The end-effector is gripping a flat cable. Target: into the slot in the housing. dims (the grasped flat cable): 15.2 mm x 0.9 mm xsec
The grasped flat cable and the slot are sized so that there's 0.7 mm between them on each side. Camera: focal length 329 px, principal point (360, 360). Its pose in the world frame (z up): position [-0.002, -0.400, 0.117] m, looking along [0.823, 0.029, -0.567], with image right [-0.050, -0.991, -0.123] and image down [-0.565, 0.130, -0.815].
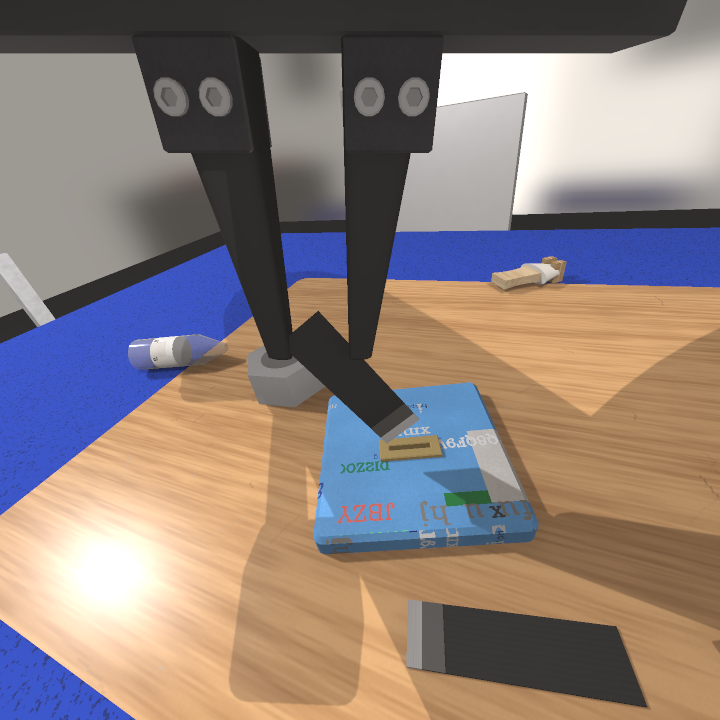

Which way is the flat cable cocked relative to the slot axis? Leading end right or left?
Right

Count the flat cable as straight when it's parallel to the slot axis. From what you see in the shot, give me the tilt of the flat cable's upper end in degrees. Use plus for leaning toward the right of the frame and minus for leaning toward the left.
-30.5°

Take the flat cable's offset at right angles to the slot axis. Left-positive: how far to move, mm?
-2.3 mm

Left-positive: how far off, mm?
2.3 mm

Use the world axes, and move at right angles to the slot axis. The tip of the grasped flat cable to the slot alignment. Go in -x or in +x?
+x

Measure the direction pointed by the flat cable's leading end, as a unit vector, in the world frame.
[-0.02, -0.51, -0.86]

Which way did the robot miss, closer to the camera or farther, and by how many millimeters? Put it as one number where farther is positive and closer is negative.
-5.1 mm

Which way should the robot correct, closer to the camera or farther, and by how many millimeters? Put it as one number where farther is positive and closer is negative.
+5.1 mm

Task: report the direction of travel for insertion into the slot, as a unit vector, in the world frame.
[0.00, 0.00, -1.00]

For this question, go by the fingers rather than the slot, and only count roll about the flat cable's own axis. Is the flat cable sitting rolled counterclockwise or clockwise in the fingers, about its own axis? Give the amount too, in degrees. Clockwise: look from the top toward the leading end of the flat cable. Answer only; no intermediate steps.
Counterclockwise, 12.8°

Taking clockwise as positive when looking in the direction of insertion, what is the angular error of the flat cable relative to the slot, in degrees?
-12.7°

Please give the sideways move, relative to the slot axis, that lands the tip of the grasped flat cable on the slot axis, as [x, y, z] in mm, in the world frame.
[4.8, -2.9, 0.0]

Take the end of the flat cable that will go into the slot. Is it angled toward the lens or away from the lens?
Away from the lens

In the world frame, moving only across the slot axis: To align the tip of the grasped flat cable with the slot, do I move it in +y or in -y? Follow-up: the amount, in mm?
-y, 2.9 mm
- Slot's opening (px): (409, 446)
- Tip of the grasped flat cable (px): (402, 431)
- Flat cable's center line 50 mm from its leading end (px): (310, 339)
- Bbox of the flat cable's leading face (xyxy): [386, 418, 419, 443]
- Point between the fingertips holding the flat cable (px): (321, 353)
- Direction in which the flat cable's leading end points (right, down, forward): [0.61, 0.65, 0.45]
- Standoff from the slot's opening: 14.7 mm
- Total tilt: 30.5°
